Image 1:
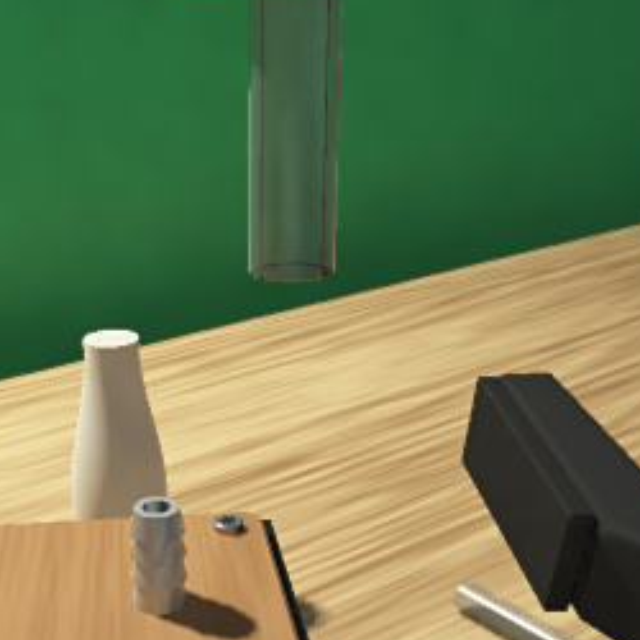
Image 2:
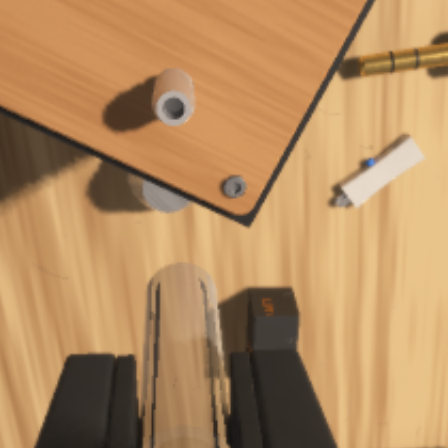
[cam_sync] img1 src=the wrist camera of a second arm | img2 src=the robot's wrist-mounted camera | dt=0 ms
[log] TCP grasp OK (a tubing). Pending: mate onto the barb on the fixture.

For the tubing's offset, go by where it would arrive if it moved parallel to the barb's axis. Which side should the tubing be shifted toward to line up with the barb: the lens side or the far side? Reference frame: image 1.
the lens side
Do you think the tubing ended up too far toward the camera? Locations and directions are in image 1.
No
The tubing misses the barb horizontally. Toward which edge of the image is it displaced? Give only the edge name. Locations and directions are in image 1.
right
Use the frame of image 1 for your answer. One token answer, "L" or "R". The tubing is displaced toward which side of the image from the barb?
R
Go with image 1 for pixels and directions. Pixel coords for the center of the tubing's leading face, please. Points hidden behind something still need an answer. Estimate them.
(291,272)
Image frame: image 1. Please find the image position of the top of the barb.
(156,506)
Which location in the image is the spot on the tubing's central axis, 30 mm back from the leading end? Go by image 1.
(294,16)
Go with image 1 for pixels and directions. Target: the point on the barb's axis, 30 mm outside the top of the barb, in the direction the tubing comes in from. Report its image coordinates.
(146,275)
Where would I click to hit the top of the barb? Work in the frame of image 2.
(173,108)
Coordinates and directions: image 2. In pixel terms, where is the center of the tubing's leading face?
(181,293)
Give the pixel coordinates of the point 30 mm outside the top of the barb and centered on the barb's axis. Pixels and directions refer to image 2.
(174,164)
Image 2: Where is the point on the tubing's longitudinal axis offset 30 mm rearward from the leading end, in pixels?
(183,401)
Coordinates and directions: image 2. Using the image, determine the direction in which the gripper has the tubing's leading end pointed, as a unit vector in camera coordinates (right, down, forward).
[-0.02, -0.52, 0.85]
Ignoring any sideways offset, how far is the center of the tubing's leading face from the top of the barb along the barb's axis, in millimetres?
27 mm
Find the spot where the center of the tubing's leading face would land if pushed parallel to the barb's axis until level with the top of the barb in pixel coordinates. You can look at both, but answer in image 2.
(179,227)
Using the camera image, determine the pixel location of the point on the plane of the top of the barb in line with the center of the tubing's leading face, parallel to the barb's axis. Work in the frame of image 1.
(288,466)
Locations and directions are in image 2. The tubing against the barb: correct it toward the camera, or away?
toward the camera
